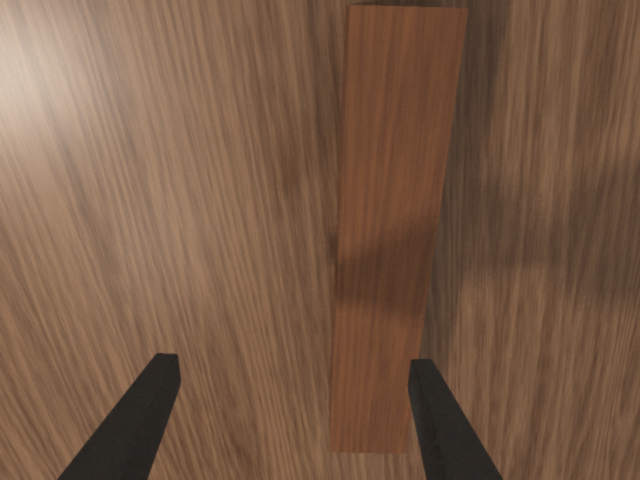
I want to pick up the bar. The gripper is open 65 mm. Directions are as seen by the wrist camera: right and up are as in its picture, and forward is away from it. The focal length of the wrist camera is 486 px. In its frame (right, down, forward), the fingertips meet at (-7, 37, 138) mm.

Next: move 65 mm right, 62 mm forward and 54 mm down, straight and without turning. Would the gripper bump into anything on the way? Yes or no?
No

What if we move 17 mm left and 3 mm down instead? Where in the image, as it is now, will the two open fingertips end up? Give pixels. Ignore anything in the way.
(120, 379) and (349, 384)
